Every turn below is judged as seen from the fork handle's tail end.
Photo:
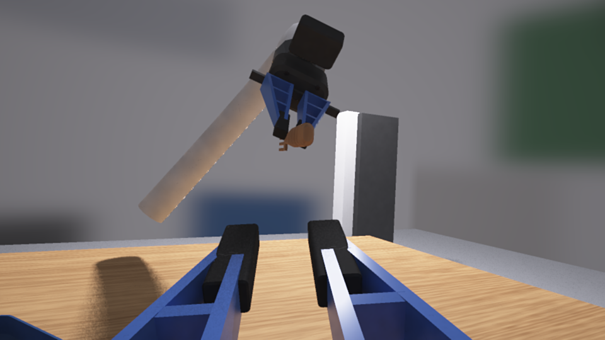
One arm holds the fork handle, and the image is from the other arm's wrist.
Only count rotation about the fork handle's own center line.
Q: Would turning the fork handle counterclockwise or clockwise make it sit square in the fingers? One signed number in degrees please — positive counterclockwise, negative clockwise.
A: 19.1
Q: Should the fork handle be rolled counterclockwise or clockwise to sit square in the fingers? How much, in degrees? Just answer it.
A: counterclockwise, 19.1°
